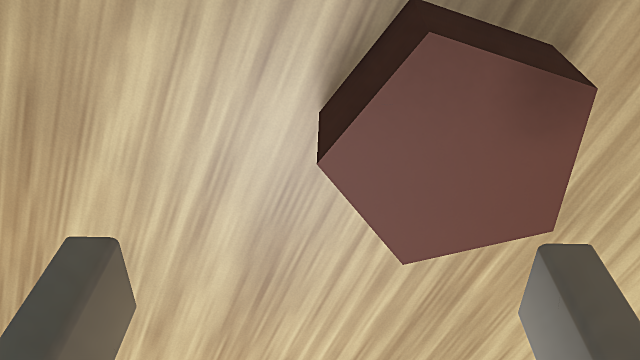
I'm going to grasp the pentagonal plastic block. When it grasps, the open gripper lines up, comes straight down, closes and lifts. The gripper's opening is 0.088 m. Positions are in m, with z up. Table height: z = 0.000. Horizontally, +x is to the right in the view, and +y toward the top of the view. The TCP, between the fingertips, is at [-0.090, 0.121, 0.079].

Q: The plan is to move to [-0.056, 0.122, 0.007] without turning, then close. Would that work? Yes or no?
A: Yes

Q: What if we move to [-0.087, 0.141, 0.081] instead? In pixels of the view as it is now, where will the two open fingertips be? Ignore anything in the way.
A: [122, 205] and [567, 211]

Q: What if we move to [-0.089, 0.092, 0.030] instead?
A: [196, 231] and [461, 235]

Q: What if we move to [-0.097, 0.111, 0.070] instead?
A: [119, 274] and [473, 279]
